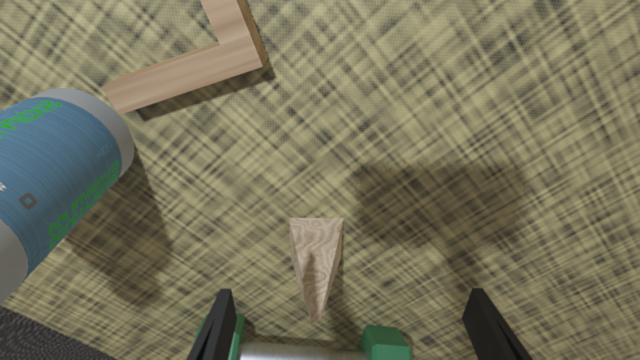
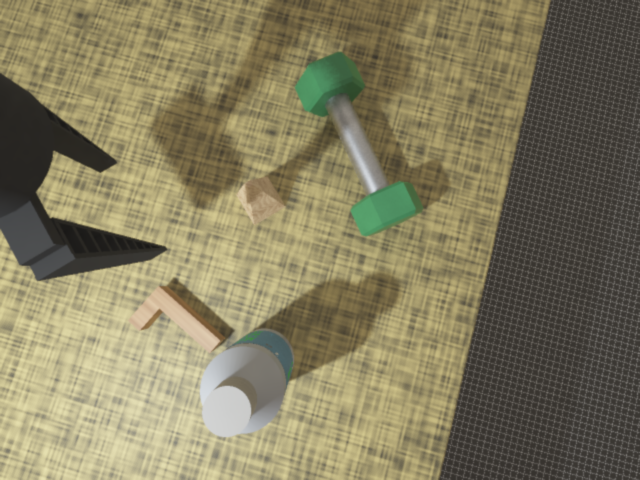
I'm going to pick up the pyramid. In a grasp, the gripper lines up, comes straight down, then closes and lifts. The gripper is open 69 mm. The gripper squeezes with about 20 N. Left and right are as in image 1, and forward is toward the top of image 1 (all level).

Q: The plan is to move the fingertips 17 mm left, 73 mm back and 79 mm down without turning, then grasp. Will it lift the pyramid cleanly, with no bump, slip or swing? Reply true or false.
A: true

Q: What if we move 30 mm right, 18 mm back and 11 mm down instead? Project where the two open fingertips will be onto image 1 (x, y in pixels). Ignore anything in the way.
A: (332, 310) and (526, 310)

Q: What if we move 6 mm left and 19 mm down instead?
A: (227, 257) and (428, 257)

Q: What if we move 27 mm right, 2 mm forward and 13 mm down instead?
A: (324, 266) and (534, 266)

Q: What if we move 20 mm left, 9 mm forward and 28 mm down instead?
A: (188, 222) and (385, 222)

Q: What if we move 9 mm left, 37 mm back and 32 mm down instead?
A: (241, 298) and (399, 297)
